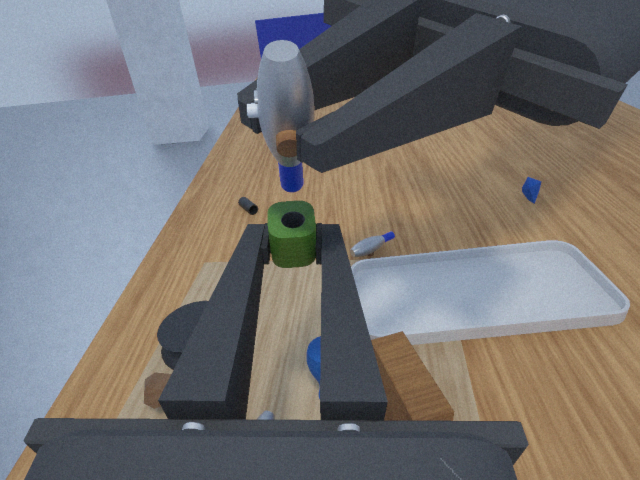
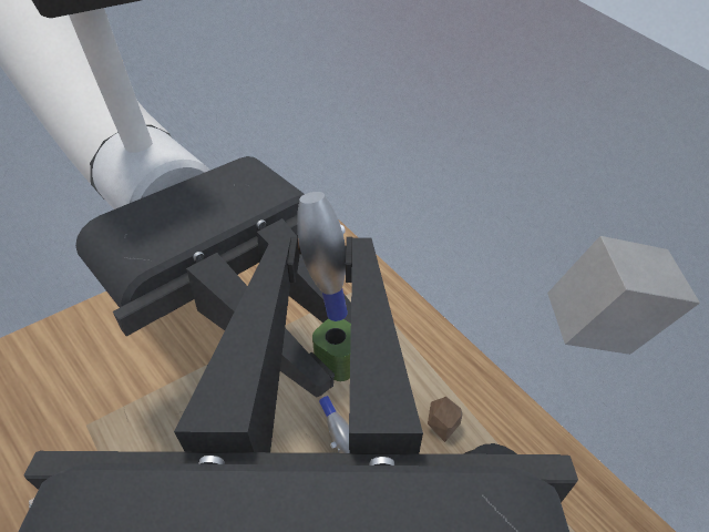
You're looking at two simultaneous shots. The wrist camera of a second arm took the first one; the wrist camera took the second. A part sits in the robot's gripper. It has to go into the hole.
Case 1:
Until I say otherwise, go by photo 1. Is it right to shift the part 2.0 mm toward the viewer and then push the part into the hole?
No. Swing the part's rear end 11° away from the viewer, pivoting on its tip. Then make that move, and guide it straight in.
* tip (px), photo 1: (292, 183)
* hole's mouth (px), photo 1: (292, 219)
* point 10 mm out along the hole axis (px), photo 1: (291, 198)
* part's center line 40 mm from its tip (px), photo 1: (283, 79)
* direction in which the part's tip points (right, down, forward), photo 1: [0.00, 0.52, 0.85]
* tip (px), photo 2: (337, 314)
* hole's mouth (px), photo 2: (335, 336)
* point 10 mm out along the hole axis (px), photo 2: (334, 319)
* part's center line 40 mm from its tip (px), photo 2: (316, 219)
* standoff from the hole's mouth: 14.3 mm
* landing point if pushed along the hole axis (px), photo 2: (338, 339)
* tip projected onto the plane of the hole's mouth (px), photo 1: (294, 215)
